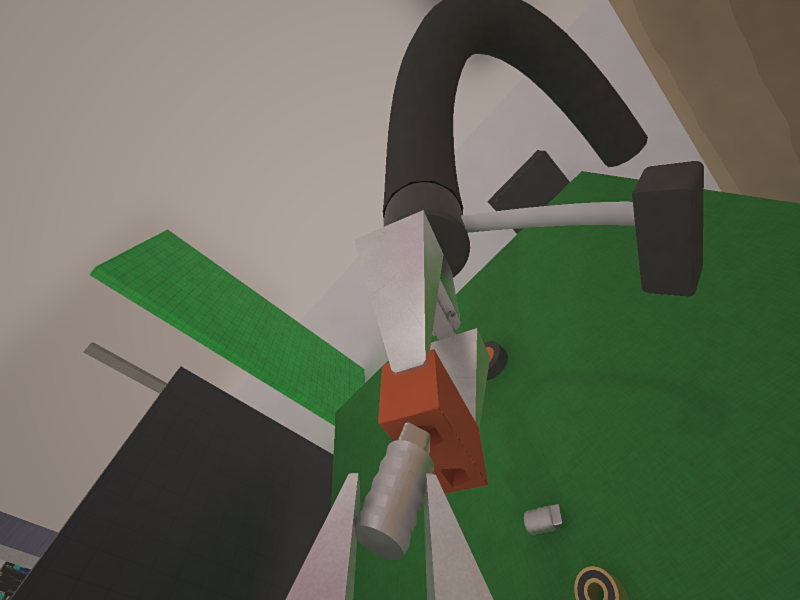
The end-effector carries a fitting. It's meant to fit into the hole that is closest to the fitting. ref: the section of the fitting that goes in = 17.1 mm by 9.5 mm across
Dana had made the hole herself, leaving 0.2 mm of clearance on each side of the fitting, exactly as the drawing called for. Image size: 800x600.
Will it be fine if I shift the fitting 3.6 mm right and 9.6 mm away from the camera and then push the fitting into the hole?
No. Tilt the fitting's back end 20.2° right, pivoting on its tip. Turn it 23.5° counterclockwise, as seen from its back end. Then make that move, and slide it straight in.
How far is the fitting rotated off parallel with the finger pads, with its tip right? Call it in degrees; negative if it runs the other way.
21.0
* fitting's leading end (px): (418, 438)
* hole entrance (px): (427, 436)
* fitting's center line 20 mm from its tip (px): (398, 490)
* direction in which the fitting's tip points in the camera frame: [0.36, -0.58, 0.73]
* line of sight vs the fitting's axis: 59.6°
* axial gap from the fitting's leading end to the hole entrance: 7.1 mm
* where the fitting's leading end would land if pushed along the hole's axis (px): (417, 421)
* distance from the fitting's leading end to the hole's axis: 10.3 mm
